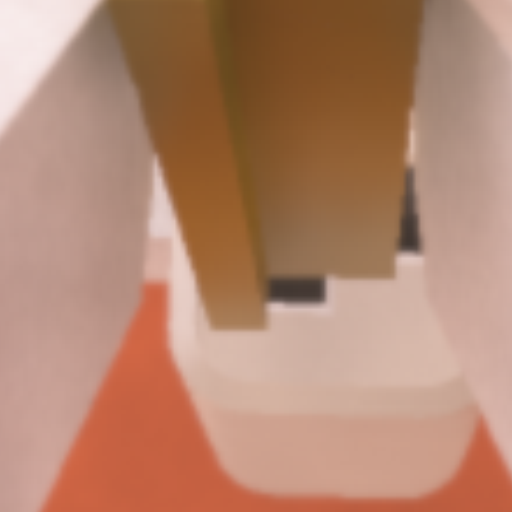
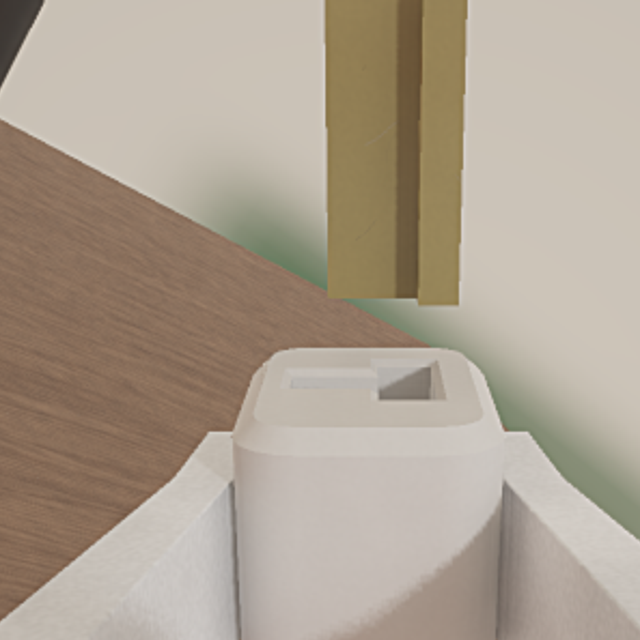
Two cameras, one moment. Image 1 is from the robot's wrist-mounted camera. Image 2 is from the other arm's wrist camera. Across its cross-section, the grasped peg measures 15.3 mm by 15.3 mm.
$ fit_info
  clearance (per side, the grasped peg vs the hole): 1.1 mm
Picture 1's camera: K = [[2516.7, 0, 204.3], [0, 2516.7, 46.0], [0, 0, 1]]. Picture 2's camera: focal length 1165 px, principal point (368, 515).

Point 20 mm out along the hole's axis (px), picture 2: (361, 208)
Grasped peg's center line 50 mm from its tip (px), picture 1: (293, 95)
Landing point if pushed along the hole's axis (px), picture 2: (391, 367)
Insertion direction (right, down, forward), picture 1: [0.05, 0.27, 0.96]

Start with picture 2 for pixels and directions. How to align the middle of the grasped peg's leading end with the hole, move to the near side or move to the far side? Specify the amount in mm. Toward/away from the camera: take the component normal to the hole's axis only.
Near side, 5 mm

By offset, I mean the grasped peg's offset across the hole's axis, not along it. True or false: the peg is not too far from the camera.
False

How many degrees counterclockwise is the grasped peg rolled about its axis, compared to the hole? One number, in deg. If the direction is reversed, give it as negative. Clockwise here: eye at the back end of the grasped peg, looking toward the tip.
0

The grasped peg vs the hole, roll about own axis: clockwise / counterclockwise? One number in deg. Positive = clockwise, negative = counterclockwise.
0
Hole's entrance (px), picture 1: (348, 206)
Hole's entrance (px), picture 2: (362, 378)
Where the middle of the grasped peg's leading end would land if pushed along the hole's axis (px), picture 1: (306, 262)
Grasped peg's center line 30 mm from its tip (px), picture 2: (393, 26)
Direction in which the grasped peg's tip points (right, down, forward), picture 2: [0.00, 0.93, 0.37]
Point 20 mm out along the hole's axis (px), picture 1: (348, 155)
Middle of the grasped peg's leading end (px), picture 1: (304, 242)
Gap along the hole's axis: 9 mm
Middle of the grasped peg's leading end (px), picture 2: (391, 293)

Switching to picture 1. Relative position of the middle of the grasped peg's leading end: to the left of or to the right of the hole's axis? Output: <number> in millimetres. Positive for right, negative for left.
-4

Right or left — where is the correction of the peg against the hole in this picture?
Right
